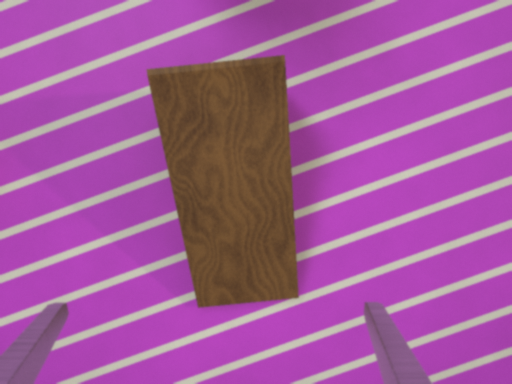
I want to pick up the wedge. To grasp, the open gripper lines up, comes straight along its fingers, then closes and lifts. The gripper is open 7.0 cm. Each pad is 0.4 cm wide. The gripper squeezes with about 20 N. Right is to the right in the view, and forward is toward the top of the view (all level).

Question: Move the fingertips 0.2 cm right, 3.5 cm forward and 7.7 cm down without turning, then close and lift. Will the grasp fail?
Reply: No

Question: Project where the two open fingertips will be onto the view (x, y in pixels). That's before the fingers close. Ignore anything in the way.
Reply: (150, 161) and (325, 160)
